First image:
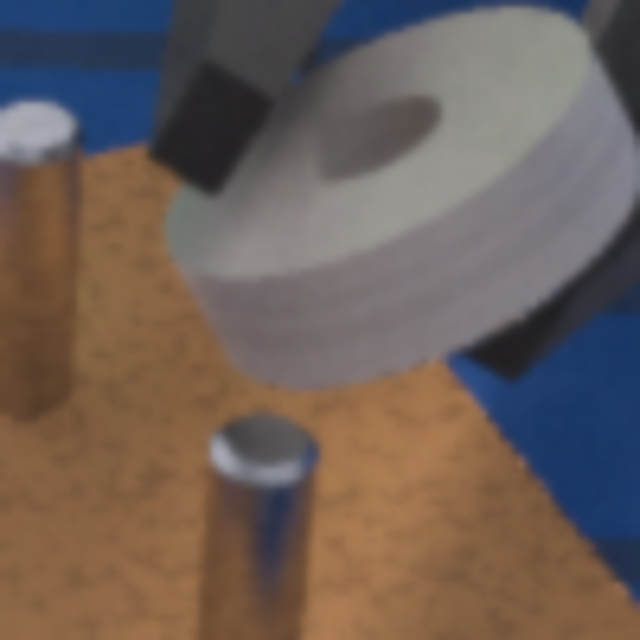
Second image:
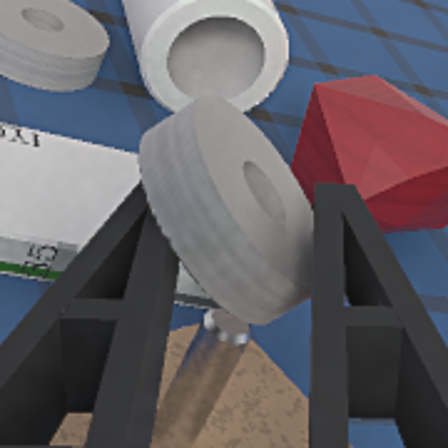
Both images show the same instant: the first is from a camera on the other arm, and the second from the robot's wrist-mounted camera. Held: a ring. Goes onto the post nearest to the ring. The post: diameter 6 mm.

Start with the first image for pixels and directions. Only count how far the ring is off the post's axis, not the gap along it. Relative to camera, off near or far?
Far
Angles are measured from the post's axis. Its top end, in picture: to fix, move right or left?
right
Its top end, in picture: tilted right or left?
left
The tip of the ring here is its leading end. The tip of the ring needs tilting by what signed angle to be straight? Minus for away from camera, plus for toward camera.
-8°
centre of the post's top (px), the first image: (265, 439)
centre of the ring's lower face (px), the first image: (433, 251)
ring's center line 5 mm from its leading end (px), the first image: (394, 175)
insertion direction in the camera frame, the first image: [-0.09, 0.80, 0.59]
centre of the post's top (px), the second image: (230, 321)
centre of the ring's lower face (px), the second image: (209, 226)
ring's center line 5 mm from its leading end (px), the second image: (247, 202)
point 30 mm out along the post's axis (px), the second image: (338, 112)
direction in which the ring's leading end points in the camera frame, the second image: [-0.83, 0.51, 0.21]
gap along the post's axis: 1.3 cm
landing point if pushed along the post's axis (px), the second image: (166, 315)
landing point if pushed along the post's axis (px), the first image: (413, 442)
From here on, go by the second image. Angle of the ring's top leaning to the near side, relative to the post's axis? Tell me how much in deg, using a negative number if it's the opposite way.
-7
